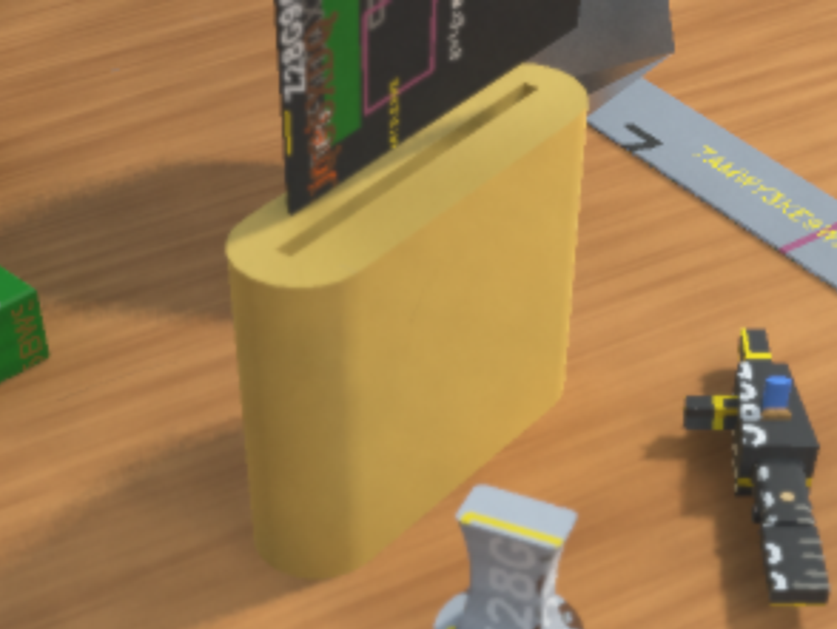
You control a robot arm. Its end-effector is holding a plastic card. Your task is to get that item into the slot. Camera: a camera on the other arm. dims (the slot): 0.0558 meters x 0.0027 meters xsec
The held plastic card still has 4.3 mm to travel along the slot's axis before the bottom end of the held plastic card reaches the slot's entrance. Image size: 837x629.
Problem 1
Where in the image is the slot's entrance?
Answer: (414,164)

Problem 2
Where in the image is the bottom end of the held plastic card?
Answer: (437,118)

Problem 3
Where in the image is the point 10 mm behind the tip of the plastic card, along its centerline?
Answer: (439,57)

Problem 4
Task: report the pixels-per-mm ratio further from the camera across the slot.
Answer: 3.8

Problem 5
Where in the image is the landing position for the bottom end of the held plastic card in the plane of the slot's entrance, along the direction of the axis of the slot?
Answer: (436,147)

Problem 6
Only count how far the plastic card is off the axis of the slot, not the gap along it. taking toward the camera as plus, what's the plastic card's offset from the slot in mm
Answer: -4.6 mm

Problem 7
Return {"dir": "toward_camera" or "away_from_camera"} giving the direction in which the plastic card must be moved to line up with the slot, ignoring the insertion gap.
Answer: {"dir": "toward_camera"}

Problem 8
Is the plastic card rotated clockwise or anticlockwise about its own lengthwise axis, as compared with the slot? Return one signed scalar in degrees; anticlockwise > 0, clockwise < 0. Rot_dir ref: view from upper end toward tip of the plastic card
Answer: -9

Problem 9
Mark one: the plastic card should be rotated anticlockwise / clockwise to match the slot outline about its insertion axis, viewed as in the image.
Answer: anticlockwise

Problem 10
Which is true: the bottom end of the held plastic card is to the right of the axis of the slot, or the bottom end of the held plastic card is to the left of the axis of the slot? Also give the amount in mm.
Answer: 3.1 mm right

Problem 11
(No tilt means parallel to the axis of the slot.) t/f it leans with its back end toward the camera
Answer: true

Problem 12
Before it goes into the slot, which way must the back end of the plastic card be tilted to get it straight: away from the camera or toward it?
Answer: The back end must be tilted 14° away from the camera.

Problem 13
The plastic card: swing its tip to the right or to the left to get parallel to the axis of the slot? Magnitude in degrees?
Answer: 1° right

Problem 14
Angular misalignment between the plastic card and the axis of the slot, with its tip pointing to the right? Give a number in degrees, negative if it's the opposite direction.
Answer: -1
